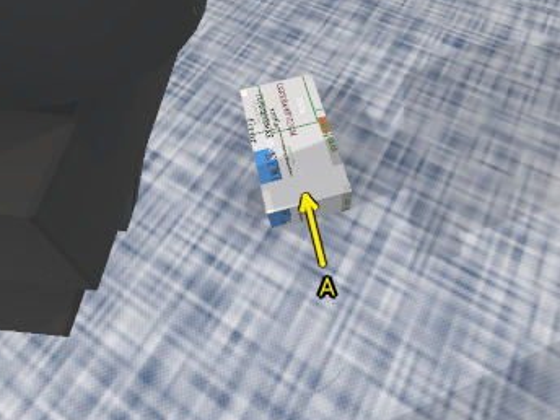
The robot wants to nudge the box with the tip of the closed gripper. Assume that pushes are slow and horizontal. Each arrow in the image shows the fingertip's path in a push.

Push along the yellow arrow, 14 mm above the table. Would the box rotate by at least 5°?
No.
